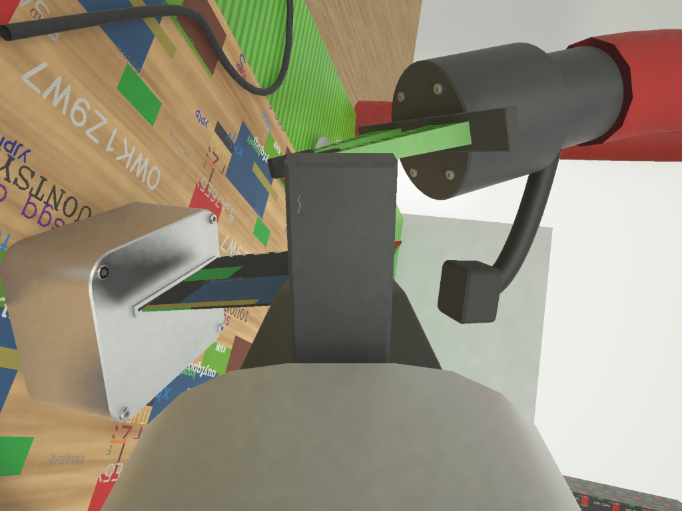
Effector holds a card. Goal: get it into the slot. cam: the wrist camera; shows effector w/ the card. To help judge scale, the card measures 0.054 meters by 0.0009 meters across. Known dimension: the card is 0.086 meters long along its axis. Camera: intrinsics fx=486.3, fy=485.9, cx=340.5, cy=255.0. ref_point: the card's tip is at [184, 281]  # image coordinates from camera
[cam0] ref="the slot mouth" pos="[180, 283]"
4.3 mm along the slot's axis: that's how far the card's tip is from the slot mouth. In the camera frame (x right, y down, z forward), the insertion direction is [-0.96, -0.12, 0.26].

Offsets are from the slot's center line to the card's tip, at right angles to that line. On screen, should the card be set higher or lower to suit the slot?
lower
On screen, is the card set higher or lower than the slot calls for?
higher
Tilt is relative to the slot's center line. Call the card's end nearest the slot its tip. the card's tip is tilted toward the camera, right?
no
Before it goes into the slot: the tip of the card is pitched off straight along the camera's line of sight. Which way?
Away from the lens
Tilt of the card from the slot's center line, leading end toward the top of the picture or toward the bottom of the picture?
down
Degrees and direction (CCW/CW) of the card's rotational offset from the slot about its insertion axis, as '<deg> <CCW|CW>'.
2 CCW
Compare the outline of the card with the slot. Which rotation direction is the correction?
Clockwise
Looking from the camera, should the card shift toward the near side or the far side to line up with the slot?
Far side
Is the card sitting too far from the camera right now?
No
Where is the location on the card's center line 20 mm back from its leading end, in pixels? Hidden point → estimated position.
[226, 278]
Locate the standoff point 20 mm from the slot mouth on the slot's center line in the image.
[223, 289]
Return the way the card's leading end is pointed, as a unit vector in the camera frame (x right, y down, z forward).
[-0.94, 0.08, 0.34]
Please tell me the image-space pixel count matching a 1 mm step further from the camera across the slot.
1.4
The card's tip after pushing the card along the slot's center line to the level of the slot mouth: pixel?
[175, 279]
